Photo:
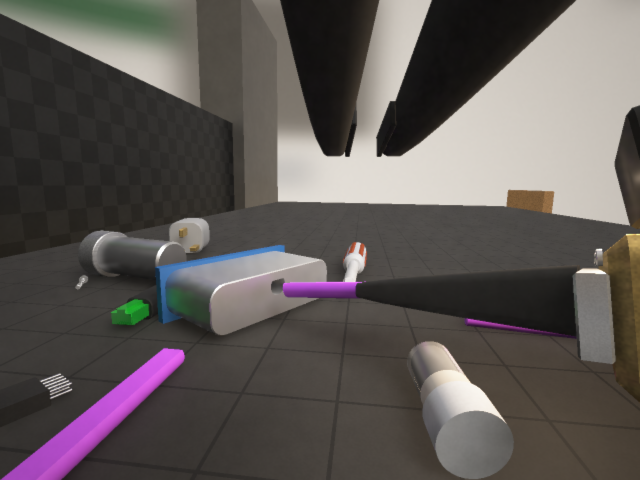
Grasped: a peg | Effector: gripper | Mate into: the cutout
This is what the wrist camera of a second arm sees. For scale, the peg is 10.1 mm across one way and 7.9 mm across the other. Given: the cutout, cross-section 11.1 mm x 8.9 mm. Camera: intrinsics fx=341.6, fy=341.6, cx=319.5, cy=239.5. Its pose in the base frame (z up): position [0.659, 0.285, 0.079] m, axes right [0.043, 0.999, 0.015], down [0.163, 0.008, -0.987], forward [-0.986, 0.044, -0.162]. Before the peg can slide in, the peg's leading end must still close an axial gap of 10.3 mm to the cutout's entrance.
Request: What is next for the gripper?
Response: Tilt the peg's rear end 12° toward the bottom of the picture and 4° toward the viewer, pivoting on its leading end. Turn it 10° anticlockwise, as seen from its rear end. Shift the peg 2.9 mm away from the viewer. Then push it straight in.
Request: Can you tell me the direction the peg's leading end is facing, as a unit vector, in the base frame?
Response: [-0.54, -0.83, -0.17]
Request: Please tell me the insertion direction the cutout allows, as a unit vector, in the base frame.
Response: [-0.66, -0.75, 0.00]
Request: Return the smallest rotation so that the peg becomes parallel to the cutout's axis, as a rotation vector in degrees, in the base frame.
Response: [-7, 6, -9]
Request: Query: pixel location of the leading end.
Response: (287, 288)
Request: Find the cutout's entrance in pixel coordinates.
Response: (278, 285)
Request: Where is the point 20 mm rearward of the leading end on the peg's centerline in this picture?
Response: (318, 288)
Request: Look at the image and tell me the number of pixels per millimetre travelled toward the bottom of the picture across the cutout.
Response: 1.8
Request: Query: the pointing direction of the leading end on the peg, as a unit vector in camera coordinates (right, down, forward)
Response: [-0.85, 0.07, 0.52]
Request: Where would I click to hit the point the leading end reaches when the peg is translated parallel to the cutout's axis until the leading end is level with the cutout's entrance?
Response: (274, 284)
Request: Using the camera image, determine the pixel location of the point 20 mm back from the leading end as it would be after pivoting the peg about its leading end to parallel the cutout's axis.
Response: (315, 295)
